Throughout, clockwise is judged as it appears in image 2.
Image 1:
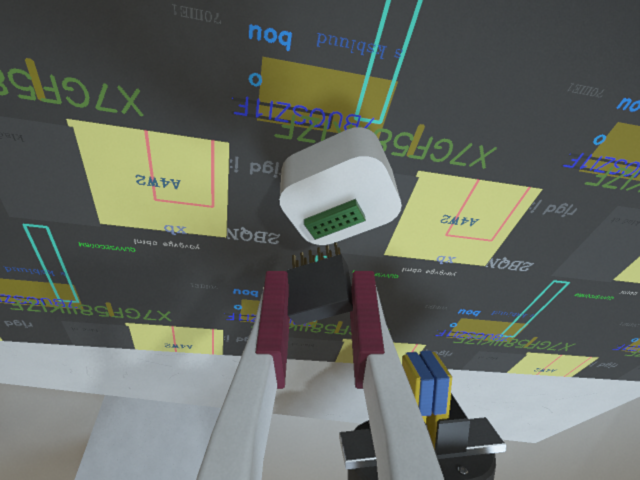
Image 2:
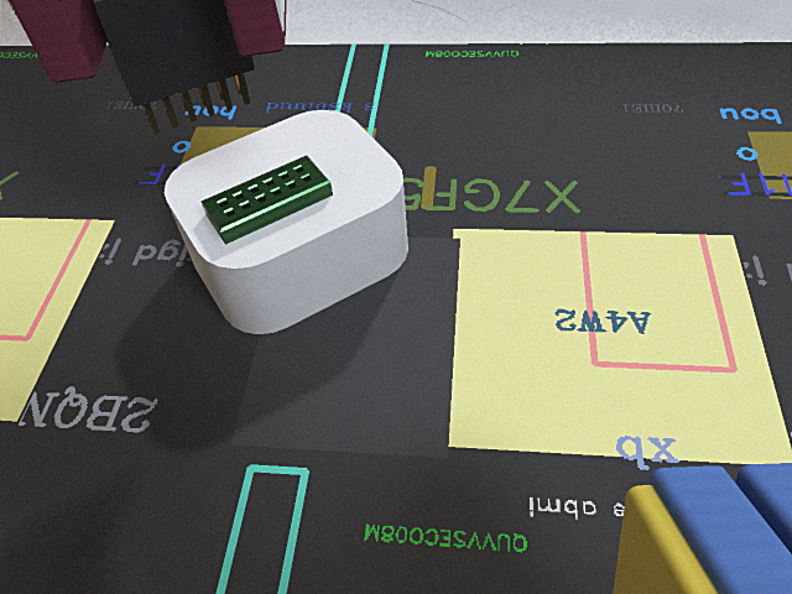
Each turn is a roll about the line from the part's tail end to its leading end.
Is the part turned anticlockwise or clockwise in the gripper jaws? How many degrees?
anticlockwise, 21.1°
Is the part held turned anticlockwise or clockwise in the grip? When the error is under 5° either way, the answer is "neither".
anticlockwise
